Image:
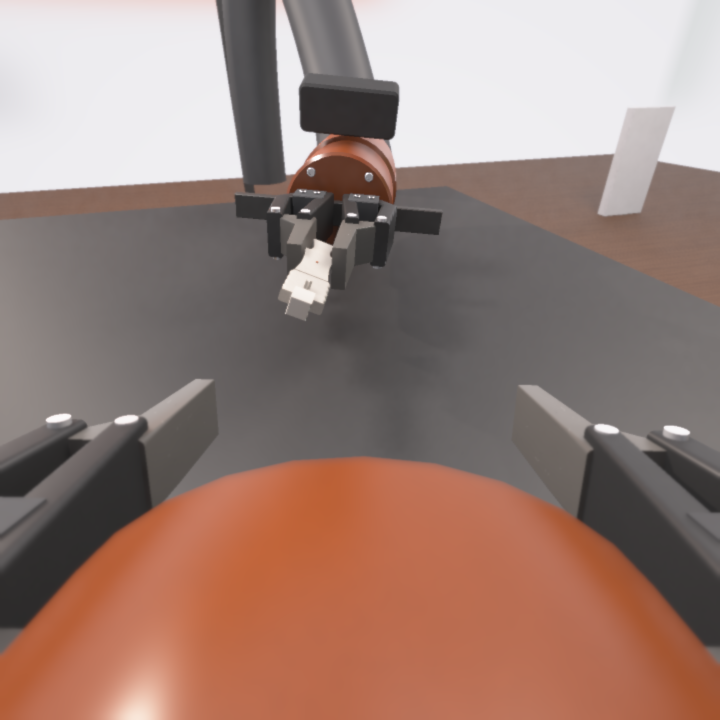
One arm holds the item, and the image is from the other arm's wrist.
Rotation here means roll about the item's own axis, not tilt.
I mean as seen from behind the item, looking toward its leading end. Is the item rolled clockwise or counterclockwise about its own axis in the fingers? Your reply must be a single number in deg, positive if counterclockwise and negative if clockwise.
17.1
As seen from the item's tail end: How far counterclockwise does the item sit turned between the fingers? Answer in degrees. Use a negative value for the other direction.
17.1
